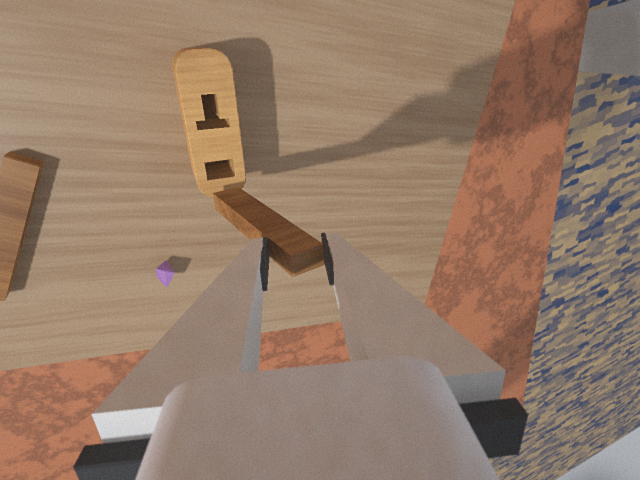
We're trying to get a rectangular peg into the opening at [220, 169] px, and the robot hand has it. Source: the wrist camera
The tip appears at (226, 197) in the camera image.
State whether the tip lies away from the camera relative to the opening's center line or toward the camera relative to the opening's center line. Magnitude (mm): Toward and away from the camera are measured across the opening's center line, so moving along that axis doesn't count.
away, 17.0 mm
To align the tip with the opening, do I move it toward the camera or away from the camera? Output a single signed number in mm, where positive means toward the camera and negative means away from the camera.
17.0
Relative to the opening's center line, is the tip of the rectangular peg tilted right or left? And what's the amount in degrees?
left, 12.2°
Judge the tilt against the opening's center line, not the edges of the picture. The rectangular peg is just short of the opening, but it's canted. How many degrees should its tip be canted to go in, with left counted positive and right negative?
-12.2°
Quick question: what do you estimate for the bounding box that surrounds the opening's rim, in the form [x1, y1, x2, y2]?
[204, 159, 235, 180]
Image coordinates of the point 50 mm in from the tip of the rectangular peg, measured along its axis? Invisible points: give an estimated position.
(259, 222)
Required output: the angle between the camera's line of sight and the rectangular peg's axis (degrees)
27.2°
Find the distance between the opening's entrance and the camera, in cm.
26.7 cm
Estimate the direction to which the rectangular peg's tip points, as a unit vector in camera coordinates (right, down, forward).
[-0.56, -0.38, 0.73]
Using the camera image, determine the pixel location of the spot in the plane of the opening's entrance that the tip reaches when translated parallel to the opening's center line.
(224, 194)
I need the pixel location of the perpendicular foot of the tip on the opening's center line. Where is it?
(222, 172)
